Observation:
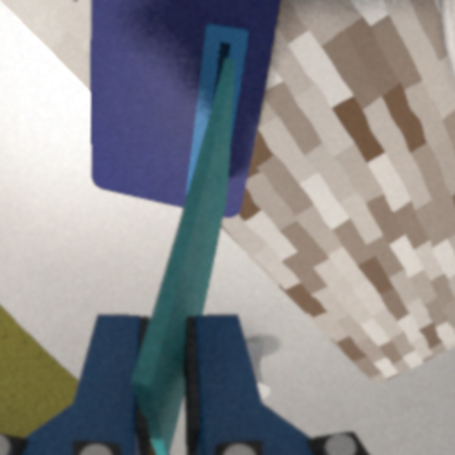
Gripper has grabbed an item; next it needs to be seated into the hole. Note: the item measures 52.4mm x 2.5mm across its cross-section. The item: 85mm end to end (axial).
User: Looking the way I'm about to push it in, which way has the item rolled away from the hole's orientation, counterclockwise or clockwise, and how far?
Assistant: Counterclockwise, 5°.

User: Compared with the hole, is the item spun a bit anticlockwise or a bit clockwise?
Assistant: anticlockwise

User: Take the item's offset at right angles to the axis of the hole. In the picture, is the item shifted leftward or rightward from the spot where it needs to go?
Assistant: It's shifted rightward.

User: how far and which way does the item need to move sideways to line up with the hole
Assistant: 5.2 mm left

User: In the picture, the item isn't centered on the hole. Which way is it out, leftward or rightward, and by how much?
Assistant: Rightward, 5.2 mm

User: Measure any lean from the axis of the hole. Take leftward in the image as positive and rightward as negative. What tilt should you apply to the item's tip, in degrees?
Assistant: -4°

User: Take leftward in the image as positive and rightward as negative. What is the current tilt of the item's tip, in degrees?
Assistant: 4°

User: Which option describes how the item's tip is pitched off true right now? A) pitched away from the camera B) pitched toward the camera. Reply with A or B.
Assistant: B

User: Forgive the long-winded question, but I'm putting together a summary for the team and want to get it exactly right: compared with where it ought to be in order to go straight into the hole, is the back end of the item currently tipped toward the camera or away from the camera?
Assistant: Away

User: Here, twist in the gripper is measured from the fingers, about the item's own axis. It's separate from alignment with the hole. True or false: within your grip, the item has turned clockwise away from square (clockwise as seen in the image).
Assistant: False

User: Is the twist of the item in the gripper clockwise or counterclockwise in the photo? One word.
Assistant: counterclockwise

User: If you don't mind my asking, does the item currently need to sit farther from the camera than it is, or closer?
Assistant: farther

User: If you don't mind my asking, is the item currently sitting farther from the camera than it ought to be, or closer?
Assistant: closer
